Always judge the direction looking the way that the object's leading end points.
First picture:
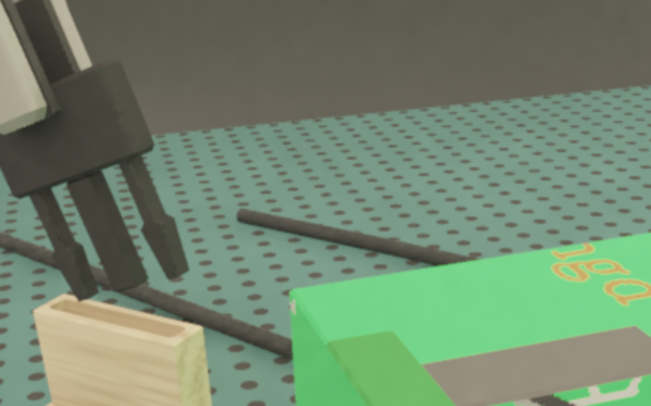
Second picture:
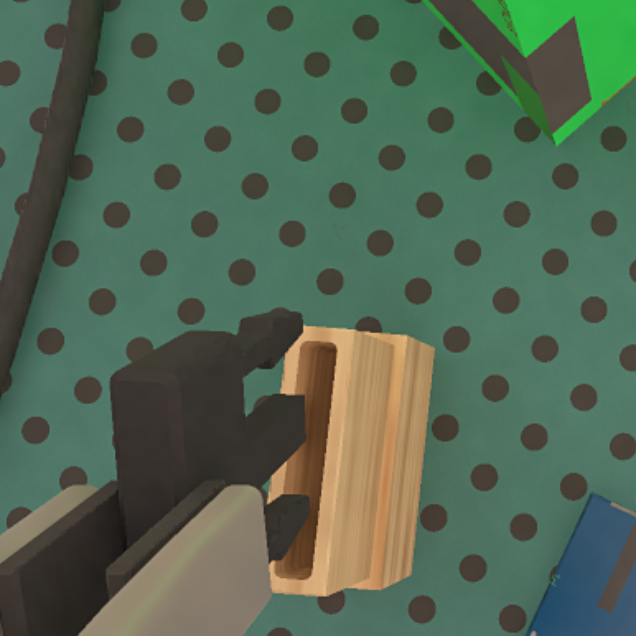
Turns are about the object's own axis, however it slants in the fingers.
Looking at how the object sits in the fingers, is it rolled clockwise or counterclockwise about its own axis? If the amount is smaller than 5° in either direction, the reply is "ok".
ok
